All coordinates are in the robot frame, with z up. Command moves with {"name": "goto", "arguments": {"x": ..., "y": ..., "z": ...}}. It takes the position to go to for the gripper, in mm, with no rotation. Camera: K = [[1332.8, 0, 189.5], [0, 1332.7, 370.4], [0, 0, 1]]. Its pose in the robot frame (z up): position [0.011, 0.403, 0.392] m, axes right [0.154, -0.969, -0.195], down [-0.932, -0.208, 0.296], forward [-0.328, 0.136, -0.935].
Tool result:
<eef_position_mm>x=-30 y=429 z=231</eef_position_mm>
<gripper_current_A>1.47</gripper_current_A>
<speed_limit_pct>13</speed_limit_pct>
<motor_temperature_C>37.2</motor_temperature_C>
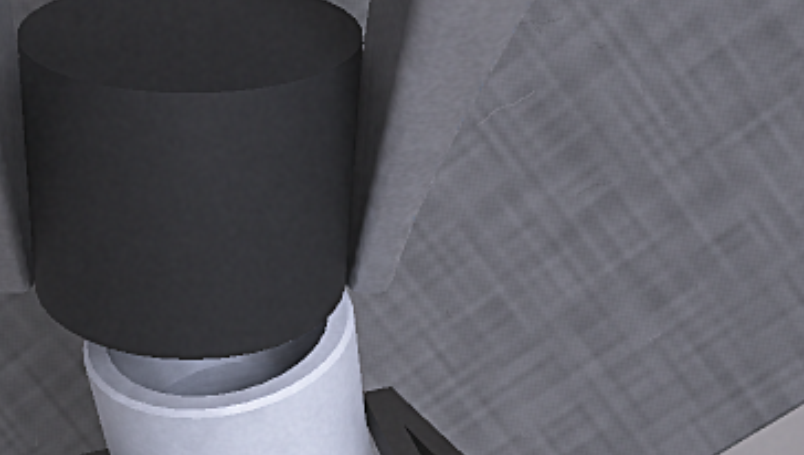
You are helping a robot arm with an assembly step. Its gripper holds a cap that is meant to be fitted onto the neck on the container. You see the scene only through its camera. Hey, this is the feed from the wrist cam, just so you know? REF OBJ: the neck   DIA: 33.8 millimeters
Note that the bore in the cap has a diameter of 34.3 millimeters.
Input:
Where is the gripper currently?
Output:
x=-30 y=429 z=231
